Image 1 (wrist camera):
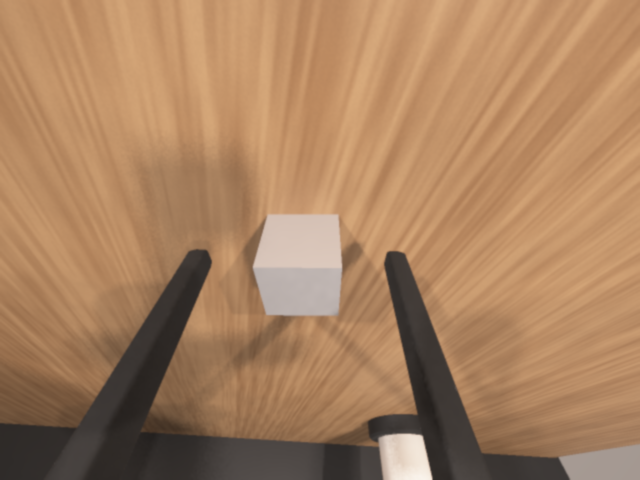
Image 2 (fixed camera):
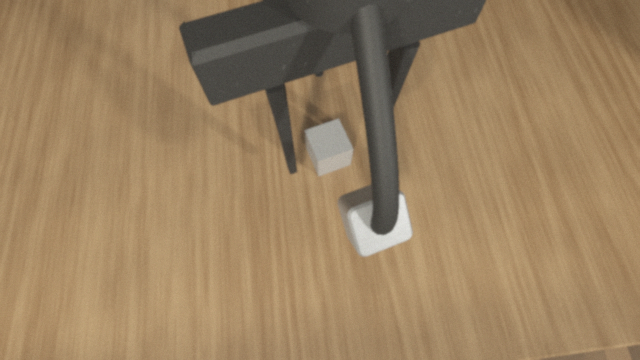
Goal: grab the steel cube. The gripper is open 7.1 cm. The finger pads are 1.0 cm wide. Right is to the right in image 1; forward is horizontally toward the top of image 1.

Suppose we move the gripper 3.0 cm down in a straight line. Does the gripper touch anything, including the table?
Yes.
